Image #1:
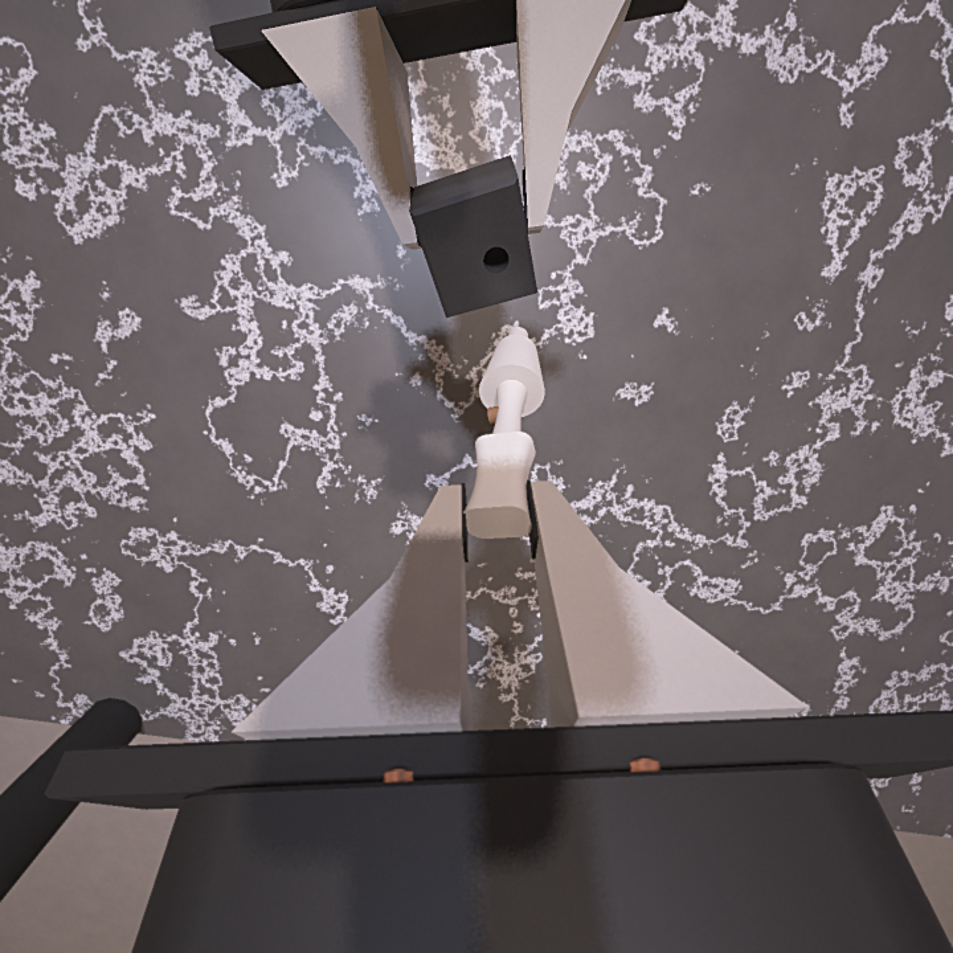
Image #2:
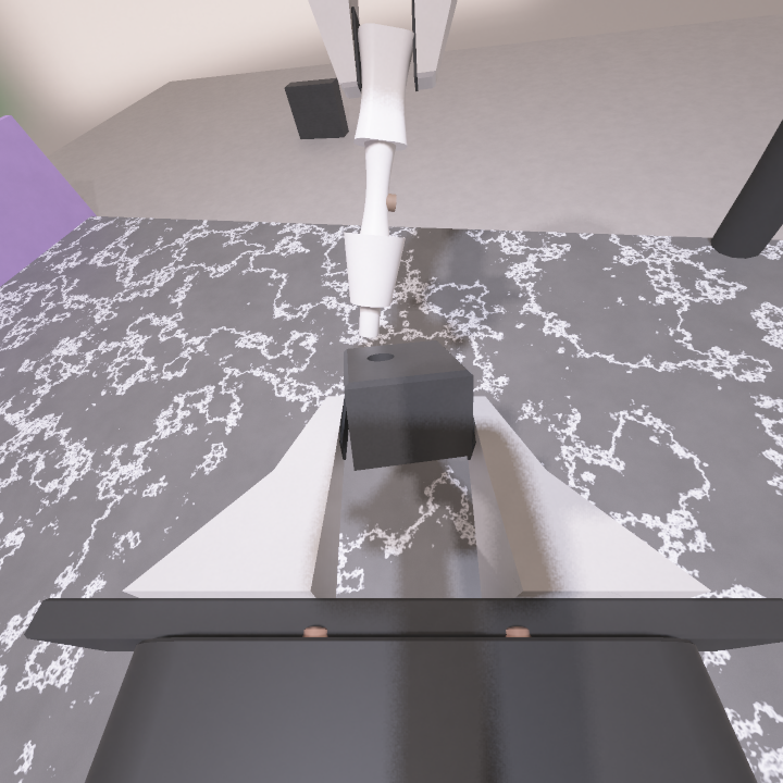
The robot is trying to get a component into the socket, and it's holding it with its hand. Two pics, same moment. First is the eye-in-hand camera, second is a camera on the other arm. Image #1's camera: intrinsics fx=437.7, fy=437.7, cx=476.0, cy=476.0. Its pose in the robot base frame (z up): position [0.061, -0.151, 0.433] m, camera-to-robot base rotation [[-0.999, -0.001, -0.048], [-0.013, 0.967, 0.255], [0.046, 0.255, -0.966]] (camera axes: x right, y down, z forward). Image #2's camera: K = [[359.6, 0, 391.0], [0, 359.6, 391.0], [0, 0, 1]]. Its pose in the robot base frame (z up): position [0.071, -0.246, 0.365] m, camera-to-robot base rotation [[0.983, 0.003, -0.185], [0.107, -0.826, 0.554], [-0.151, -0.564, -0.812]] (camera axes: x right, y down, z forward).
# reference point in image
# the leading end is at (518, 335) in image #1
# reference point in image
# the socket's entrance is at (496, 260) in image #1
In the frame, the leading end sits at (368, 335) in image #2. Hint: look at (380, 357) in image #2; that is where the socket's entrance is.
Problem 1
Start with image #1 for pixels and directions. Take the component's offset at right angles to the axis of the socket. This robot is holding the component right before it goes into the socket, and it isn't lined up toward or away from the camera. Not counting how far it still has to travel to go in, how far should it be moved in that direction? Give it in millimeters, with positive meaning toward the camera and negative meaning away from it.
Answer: +26.4 mm

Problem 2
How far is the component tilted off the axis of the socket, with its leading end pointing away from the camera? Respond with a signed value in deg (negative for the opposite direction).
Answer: 2

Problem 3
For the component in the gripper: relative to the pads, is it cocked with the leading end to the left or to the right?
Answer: Right

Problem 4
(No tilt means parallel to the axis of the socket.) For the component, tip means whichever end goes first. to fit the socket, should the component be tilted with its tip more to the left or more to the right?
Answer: left

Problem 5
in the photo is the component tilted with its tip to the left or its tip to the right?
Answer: right
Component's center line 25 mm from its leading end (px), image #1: (513, 378)
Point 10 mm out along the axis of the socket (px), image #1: (498, 274)
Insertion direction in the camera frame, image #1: [-0.03, -0.74, 0.67]
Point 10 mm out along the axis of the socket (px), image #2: (377, 322)
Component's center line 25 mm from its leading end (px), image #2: (373, 260)
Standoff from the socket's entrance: 0.7 mm
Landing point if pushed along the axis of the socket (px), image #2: (368, 336)
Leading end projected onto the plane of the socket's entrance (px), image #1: (517, 334)

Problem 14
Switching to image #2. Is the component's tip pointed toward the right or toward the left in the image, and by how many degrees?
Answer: Toward the left, 9°

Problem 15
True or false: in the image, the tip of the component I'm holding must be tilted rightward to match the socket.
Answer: True

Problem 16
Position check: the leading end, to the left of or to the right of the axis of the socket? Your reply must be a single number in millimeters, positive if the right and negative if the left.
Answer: -3.1

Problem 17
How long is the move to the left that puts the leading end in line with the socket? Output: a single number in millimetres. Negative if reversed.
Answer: -3.1
